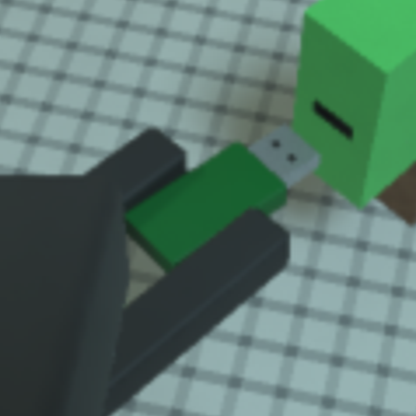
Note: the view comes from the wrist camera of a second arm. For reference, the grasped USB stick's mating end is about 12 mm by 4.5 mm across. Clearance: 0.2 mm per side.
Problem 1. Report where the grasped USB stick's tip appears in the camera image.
(302, 144)
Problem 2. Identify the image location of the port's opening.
(332, 119)
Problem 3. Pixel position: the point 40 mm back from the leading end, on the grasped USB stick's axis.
(163, 238)
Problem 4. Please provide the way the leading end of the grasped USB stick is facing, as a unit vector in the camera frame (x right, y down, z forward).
[0.74, -0.55, 0.38]
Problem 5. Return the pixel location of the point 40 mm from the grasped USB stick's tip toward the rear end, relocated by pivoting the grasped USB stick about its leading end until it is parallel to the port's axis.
(174, 248)
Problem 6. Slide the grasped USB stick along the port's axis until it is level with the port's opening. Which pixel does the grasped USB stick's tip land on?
(332, 119)
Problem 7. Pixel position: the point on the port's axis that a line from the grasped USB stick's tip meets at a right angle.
(302, 144)
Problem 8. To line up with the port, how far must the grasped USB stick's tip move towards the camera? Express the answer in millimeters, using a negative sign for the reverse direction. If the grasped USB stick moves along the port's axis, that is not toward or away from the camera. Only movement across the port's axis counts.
0
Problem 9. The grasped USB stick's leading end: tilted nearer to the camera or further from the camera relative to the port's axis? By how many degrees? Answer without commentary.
Nearer, 2°
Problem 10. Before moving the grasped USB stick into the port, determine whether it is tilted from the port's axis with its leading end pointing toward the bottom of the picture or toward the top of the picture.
Down
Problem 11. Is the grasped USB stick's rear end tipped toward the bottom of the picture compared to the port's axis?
No
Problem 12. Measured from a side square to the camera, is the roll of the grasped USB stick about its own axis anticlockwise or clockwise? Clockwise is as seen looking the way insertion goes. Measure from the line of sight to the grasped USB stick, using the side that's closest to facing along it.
Anticlockwise
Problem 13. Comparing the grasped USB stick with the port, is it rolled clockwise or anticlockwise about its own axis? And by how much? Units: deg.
Can't tell exactly from this view: probably between 11° clockwise and 20° anticlockwise. A closer look or another angle would help.
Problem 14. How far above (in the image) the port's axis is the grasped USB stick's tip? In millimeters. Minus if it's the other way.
0
